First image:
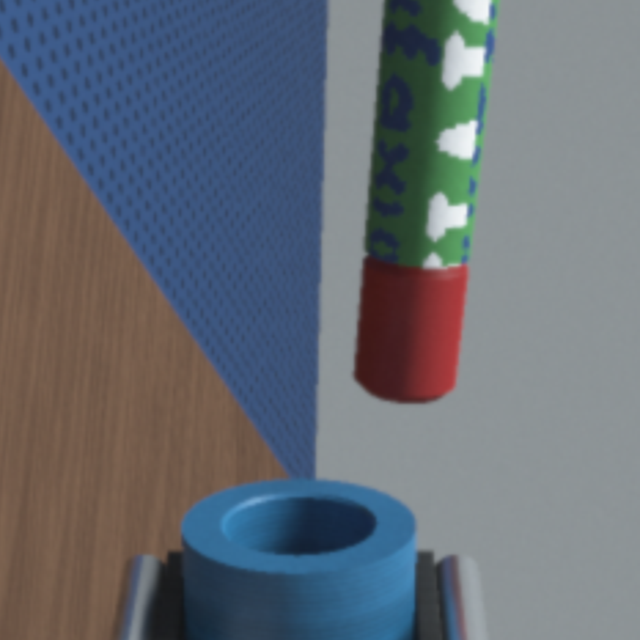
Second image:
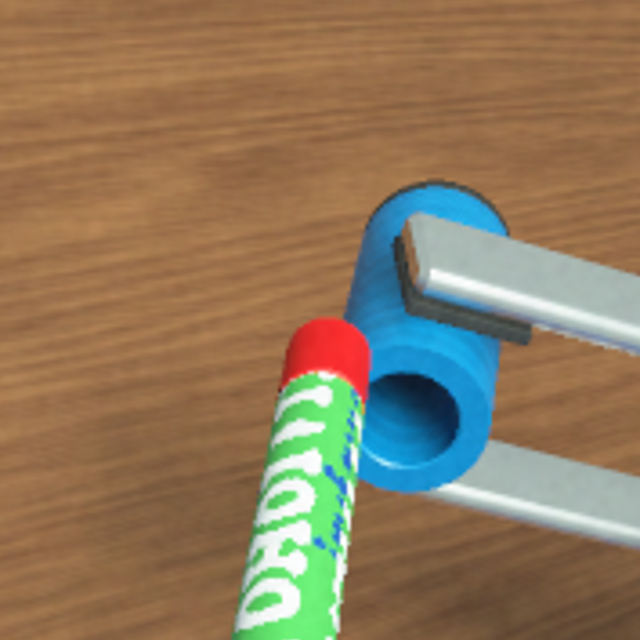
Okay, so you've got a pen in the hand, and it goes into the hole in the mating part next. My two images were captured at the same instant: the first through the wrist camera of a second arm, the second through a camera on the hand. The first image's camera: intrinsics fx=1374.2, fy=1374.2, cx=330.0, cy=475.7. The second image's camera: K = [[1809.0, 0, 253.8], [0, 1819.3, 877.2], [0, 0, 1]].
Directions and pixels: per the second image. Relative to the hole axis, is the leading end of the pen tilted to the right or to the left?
left
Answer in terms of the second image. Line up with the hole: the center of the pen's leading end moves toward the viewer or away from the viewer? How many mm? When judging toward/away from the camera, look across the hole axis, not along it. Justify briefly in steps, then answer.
The second image: leading end at (329, 352), hole at (405, 421)
The first image: leading end at (403, 389), hole at (299, 522)
Let g be the gap along the axis, d the offset away from the second image's camera, and s the offset to the right in the second image
s ≈ -9.8 mm
In the second image it looks -5.6 mm out along the axis: 0.56 g + 0.83 d + 0.03 s = -5.6
In the first image it looks 11.7 mm out along the axis: 0.92 g - 0.08 d - 0.4 s = 11.7
Solving: g = 7.5 mm, d = -11.4 mm
Answer: 11.4 mm away
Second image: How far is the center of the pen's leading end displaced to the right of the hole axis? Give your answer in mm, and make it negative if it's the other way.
-9.8
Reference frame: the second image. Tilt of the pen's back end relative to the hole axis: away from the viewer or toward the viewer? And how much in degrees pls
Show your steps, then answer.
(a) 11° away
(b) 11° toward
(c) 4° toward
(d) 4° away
Leading end at (329, 352)
30 mm back along its center line: (304, 509)
If it were straight, that would be at (287, 523)
The difference has a component of 16.0 px toward the viewer
At about 8.49 px/mm, that's 16.0 / 8.49 = 1.9 mm
Its back end leans asin(1.9 / 30) = 4° that way, so its leading end points away from the viewer
Answer: c
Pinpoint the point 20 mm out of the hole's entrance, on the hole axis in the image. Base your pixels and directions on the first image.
(296, 285)
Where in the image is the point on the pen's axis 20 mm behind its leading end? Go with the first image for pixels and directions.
(425, 163)
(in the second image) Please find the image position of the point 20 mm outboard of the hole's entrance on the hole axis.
(385, 527)
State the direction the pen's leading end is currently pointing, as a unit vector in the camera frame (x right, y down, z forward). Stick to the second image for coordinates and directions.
[0.11, -0.70, 0.71]
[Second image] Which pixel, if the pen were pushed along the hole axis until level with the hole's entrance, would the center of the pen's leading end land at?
(338, 315)
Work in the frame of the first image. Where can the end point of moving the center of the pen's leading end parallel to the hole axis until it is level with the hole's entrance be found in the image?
(401, 468)
